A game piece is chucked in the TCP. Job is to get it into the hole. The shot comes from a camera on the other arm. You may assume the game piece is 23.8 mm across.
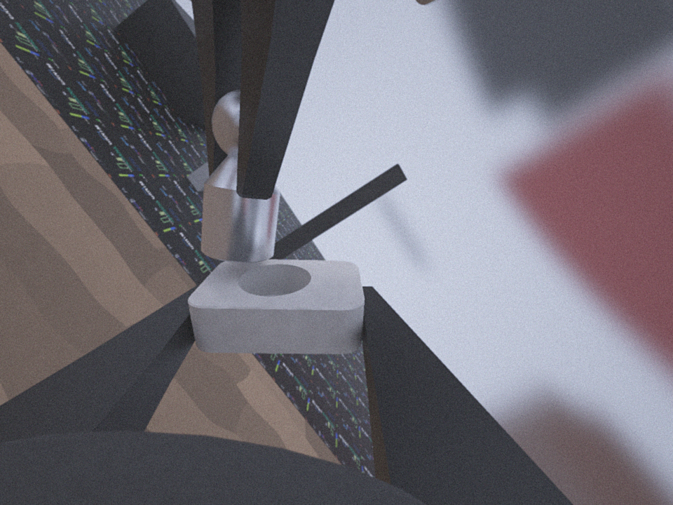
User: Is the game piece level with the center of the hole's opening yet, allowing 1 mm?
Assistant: no
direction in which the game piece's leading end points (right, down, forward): [-0.16, 0.96, 0.25]
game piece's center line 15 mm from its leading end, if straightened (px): x=233, y=210
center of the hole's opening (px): x=275, y=278

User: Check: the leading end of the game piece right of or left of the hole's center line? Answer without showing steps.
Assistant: left

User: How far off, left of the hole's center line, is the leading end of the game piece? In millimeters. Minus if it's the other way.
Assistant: 11.6
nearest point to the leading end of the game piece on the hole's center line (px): x=274, y=259
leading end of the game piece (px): x=238, y=252
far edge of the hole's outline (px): x=272, y=264

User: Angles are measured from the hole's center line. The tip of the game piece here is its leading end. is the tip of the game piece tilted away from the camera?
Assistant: no

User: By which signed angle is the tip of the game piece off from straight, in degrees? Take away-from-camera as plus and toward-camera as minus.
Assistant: -4.4°
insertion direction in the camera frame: [-0.02, 0.93, 0.37]
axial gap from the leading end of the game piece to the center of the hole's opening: 7.2 mm

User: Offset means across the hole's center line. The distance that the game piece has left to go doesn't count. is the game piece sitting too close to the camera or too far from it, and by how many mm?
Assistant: too far from the camera, 9.1 mm

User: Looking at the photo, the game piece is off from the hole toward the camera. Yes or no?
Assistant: No
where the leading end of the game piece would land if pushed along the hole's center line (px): x=240, y=270
